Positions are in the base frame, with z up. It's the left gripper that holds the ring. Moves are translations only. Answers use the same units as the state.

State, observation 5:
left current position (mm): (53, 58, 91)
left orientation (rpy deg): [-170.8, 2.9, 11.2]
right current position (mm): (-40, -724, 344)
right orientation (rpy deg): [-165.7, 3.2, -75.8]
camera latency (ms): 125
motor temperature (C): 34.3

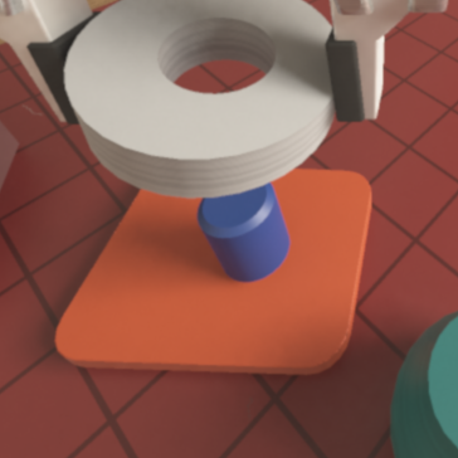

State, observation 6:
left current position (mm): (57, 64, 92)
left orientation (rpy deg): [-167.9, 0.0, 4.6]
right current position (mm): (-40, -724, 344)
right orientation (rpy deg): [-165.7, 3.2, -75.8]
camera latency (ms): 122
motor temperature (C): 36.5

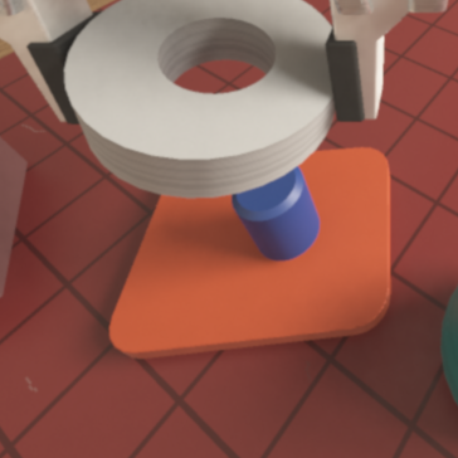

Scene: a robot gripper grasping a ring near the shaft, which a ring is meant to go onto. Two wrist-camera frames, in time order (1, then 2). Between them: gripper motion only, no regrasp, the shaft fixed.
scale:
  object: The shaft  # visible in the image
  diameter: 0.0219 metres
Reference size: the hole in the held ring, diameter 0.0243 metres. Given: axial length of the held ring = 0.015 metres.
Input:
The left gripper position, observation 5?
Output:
(53, 58, 91)

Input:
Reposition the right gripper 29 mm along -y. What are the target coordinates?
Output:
(-40, -753, 344)

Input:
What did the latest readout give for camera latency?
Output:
122 ms

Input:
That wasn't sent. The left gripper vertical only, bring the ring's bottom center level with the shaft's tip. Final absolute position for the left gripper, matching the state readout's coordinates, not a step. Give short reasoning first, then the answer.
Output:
Now at (57, 64, 92)
Move by (0, 0, -41)
x: 57 + 0 = 57
y: 64 + 0 = 64
z: 92 - 41 = 51
Answer: (57, 64, 51)
